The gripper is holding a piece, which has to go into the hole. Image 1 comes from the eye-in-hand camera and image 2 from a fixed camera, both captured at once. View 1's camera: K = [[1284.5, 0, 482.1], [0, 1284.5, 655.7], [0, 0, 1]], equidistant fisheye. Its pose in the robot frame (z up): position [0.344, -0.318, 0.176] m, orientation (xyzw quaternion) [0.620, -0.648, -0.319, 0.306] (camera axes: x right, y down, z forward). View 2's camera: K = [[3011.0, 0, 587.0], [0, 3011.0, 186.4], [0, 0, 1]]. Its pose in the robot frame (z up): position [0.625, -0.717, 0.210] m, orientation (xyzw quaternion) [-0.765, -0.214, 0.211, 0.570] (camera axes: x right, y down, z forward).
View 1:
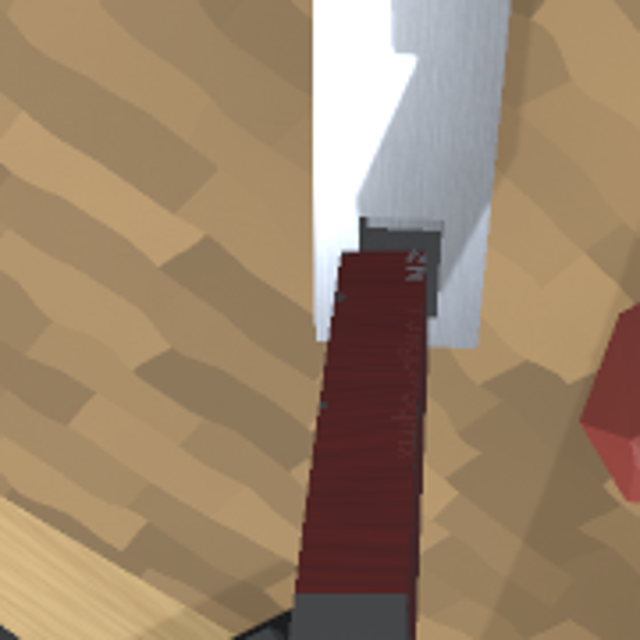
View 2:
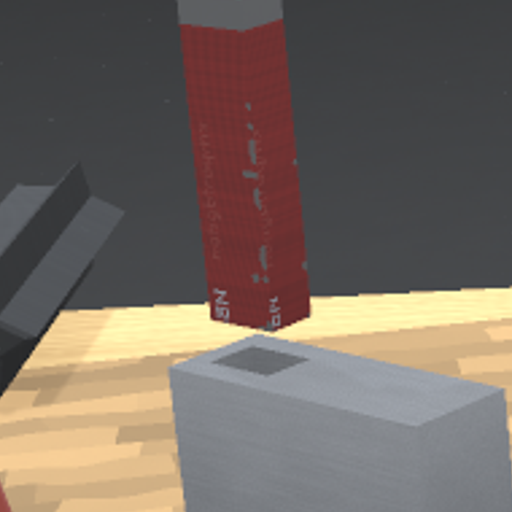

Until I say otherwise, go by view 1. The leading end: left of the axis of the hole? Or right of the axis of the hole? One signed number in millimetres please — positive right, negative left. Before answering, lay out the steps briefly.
Leading end at [386, 301], hole at [399, 268]
Gap along the axis ≈ 8.4 mm
Pushed straight in, it lands at [389, 266]
Its miss has a component of 9.7 px left
Scale that way ≈ 7.17 px/mm
Offset = 9.7 / 7.17 = 1.4 mm
Final answer: -1.4
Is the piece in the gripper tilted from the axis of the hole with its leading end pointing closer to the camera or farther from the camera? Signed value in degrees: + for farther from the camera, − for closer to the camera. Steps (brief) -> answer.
Leading end at [386, 301]
50 mm back along its center line: [362, 576]
If it were straight, that would be at [361, 582]
The difference has a component of 5.2 px closer to the camera
At about 6.09 px/mm, that's 5.2 / 6.09 = 0.9 mm
Its back end leans asin(0.9 / 50) = 1° that way, so its leading end points farther from the camera
Final answer: 1
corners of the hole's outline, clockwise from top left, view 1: [359, 216], [443, 220], [436, 318], [357, 314]
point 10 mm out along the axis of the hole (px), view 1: [395, 311]
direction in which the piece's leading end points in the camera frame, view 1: [0.00, -0.78, 0.62]
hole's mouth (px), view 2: [259, 360]
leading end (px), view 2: [261, 318]
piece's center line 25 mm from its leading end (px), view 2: [248, 195]
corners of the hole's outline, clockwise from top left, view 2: [209, 362], [252, 345], [310, 359], [267, 375]
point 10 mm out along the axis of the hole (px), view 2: [254, 312]
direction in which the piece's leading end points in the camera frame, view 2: [0.07, 0.96, 0.27]
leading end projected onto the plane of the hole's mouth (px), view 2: [265, 358]
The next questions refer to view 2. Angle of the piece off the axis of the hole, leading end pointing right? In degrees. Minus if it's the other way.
-1
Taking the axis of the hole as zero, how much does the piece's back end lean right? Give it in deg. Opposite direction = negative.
1
